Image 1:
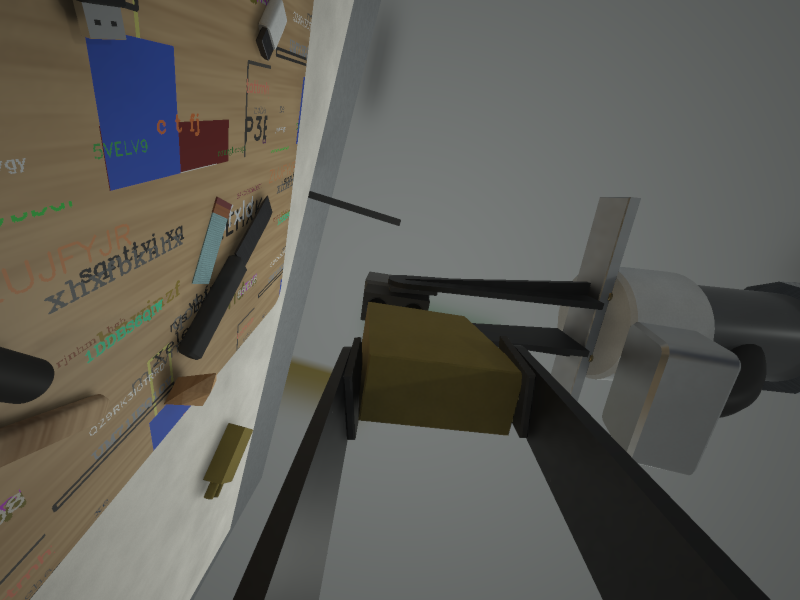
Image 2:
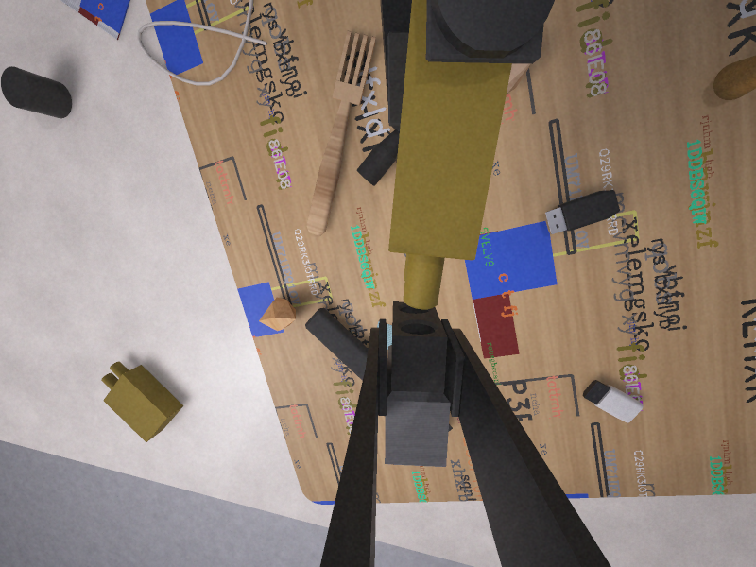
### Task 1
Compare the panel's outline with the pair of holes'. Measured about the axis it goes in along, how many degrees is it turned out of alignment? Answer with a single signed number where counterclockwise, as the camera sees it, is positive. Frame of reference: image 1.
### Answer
-2 degrees
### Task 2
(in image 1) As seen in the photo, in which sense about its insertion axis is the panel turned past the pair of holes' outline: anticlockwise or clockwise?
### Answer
clockwise
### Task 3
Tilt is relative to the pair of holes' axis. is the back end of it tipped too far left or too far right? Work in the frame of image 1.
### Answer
right
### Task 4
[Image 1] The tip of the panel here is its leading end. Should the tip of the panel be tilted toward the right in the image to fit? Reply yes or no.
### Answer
yes
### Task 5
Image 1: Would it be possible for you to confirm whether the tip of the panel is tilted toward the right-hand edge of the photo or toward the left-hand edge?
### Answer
It is tilted toward the left-hand edge.
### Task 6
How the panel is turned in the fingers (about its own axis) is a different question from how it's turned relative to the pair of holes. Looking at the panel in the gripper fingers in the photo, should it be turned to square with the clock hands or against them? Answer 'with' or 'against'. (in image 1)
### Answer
against
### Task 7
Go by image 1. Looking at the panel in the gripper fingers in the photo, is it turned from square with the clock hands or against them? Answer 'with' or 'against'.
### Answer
with
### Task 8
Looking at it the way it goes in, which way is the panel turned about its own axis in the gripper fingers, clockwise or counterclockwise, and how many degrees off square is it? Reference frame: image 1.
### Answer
11° clockwise
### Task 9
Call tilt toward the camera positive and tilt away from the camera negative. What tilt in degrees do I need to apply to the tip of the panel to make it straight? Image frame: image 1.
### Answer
+4°
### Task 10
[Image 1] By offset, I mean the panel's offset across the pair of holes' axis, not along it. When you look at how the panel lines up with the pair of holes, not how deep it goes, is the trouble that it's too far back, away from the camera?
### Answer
Yes
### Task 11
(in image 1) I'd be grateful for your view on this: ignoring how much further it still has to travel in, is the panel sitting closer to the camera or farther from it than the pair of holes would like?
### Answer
farther
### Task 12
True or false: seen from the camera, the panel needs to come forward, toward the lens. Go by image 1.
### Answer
True
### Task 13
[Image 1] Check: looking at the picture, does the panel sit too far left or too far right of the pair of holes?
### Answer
Too far right
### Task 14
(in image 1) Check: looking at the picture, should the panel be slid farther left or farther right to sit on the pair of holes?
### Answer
Farther left
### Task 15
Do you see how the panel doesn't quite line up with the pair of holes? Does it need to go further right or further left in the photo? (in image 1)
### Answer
It needs to go further left.
